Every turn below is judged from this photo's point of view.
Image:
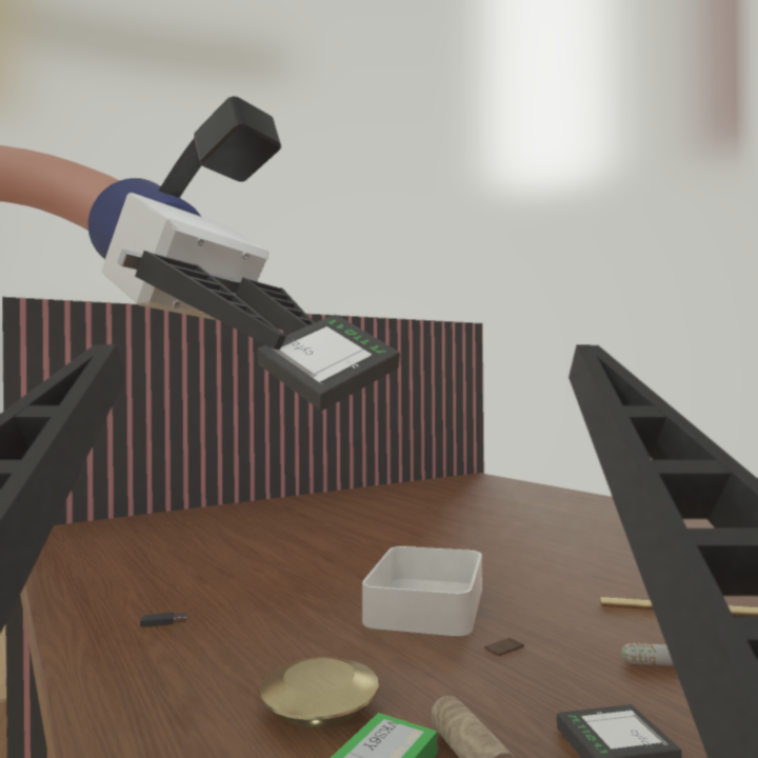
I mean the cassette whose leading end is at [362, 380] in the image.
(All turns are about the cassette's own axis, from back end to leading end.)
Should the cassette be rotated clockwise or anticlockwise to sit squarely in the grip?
Clockwise
